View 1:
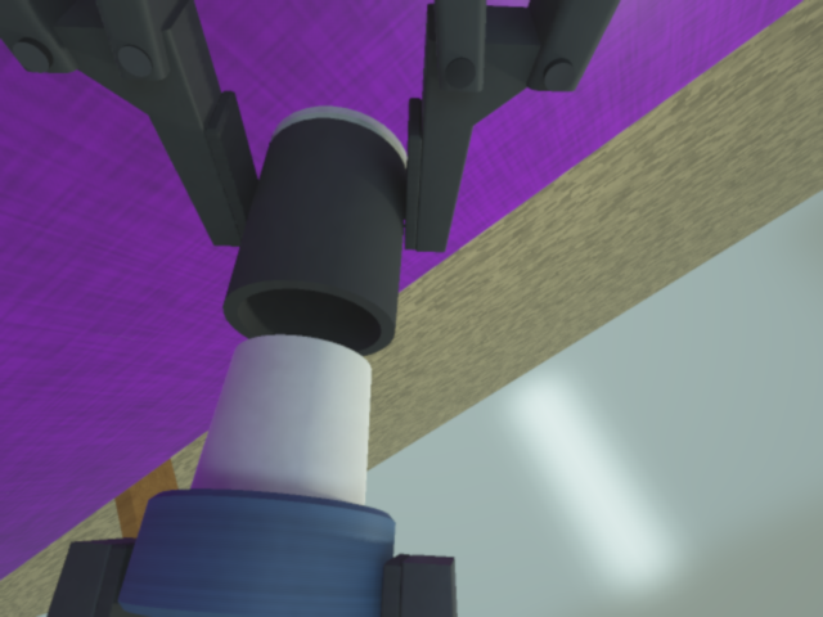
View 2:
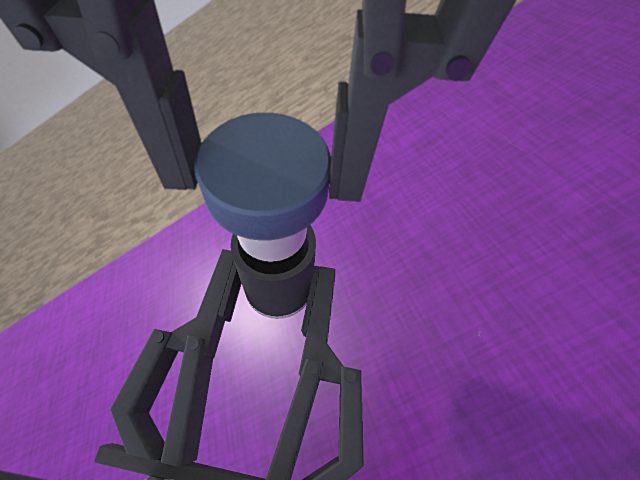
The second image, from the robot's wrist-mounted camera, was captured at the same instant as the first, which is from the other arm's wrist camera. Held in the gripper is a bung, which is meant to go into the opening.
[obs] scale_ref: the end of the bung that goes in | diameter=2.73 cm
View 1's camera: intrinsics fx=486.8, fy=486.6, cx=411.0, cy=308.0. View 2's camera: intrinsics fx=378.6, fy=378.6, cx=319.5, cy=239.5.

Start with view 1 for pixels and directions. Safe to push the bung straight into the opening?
Yes. It's lined up and straight, so slide it straight in.
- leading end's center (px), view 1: (304, 364)
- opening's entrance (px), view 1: (310, 325)
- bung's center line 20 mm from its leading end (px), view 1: (284, 475)
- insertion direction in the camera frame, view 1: [0.06, -0.87, 0.49]
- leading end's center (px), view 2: (272, 230)
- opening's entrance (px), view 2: (273, 242)
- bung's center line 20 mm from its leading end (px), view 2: (268, 198)
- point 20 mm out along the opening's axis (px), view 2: (270, 213)
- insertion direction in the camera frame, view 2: [-0.05, 0.50, 0.86]
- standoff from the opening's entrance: 8 mm
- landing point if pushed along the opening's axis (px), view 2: (273, 241)
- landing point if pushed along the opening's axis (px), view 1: (310, 326)
